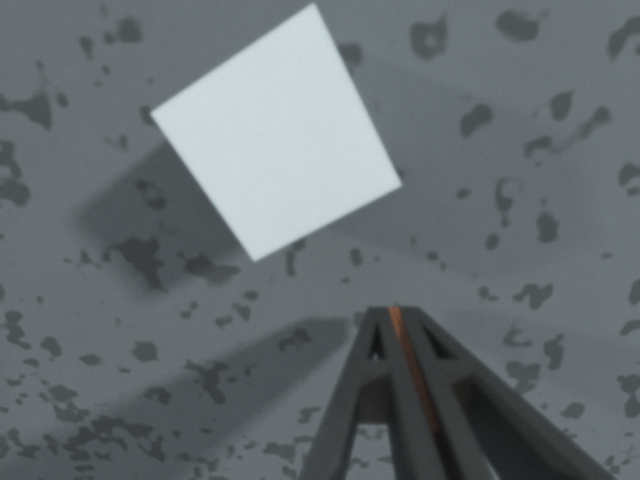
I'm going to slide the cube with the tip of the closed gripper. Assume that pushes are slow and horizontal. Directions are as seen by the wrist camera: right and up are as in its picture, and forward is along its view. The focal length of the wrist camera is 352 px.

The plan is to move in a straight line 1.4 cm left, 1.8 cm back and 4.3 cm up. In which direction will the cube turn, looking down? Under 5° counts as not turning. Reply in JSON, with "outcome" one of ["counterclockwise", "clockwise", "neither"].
{"outcome": "counterclockwise"}

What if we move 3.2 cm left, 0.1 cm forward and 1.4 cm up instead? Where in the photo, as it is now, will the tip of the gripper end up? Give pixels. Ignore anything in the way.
(269, 264)

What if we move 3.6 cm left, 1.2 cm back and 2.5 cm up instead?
(242, 218)

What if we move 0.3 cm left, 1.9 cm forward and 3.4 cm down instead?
(371, 417)

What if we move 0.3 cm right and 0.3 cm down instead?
(402, 333)

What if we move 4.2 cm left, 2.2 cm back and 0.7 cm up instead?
(201, 313)
